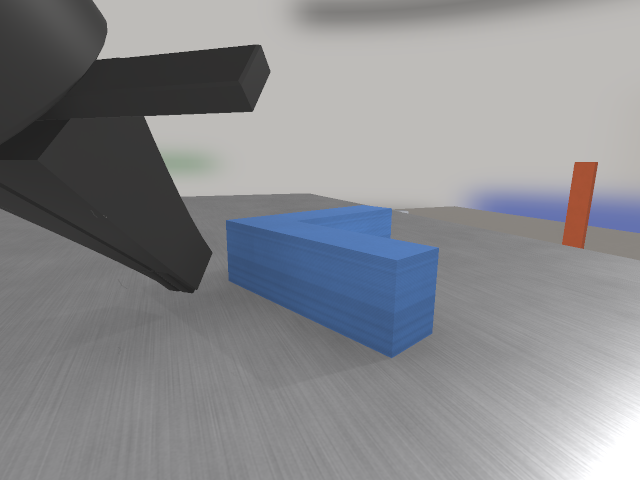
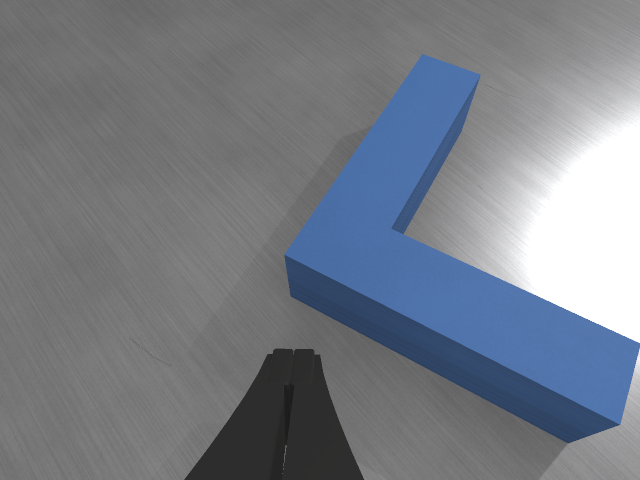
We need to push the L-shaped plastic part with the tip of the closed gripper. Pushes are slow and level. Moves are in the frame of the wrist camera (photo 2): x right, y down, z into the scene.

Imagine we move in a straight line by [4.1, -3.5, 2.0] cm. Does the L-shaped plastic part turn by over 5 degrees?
No

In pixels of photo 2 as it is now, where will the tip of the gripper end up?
[412, 261]

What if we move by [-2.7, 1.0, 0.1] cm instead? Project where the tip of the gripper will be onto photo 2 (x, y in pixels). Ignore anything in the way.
[208, 407]

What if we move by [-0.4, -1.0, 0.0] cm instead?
[282, 344]

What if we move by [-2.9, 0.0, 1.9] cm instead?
[215, 362]
